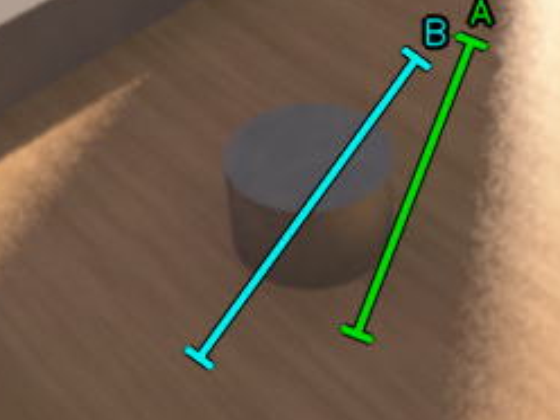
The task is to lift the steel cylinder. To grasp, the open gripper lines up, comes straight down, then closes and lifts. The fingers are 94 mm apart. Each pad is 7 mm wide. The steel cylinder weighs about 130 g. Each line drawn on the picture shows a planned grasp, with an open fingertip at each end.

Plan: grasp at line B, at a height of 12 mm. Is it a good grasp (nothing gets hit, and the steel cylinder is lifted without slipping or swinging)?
Yes
